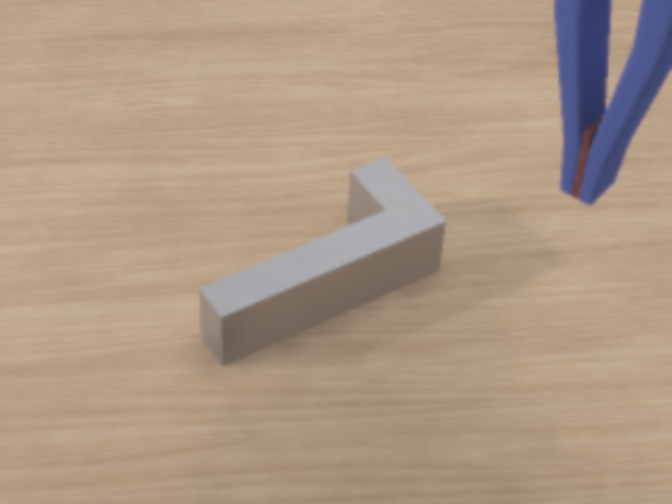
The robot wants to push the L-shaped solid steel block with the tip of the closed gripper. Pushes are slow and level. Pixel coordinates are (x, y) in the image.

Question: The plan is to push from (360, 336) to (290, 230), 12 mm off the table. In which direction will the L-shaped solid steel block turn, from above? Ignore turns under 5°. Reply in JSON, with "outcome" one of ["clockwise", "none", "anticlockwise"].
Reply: {"outcome": "clockwise"}
